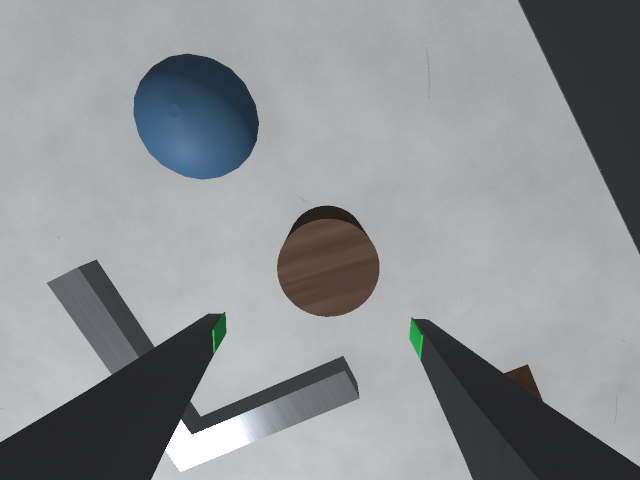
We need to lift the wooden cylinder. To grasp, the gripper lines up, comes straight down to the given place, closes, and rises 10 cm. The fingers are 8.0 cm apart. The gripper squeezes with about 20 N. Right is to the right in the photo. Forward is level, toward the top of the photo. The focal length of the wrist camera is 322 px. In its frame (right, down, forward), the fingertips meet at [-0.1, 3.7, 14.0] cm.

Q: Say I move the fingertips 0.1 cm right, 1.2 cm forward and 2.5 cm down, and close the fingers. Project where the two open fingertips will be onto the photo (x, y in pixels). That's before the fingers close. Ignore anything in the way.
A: [240, 276] and [399, 280]

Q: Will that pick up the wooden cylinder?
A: Yes.

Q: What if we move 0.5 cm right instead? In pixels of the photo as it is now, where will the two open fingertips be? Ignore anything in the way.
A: [238, 322] and [422, 327]

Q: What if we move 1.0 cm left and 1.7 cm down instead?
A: [215, 306] and [380, 310]

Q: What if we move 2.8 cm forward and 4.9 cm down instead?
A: [248, 235] and [389, 239]

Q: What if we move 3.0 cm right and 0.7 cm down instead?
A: [296, 316] and [472, 320]
